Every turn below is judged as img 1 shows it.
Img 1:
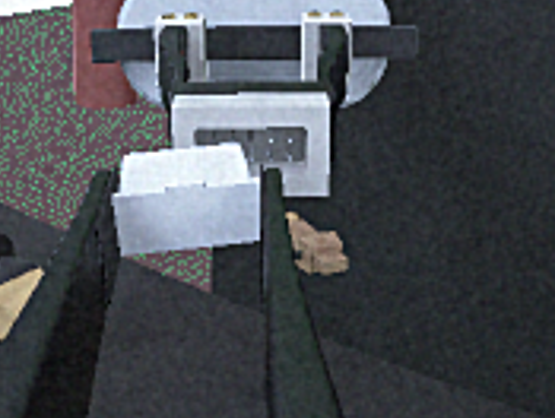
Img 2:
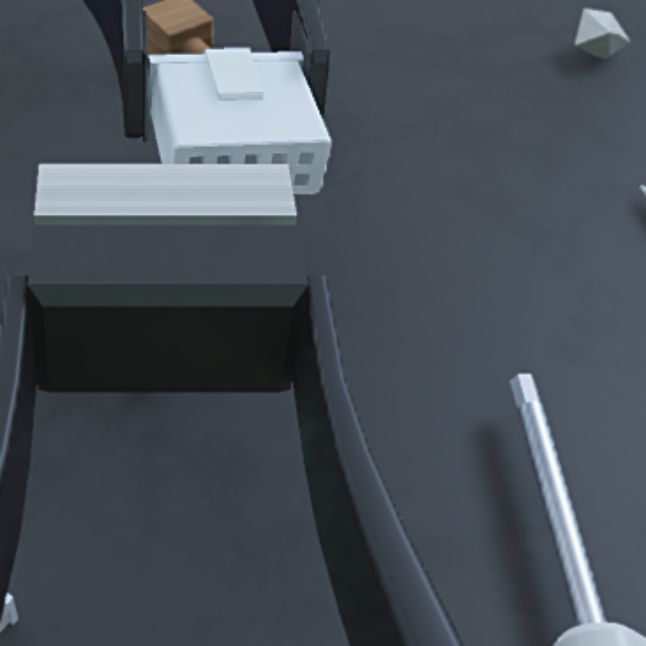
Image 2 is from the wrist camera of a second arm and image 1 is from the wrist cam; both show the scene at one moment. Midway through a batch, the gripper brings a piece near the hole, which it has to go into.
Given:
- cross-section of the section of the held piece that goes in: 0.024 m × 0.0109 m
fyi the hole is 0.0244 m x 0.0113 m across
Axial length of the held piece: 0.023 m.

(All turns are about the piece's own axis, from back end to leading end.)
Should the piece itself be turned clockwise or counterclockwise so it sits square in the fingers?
Clockwise
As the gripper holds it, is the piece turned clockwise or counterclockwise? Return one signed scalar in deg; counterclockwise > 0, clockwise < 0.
3
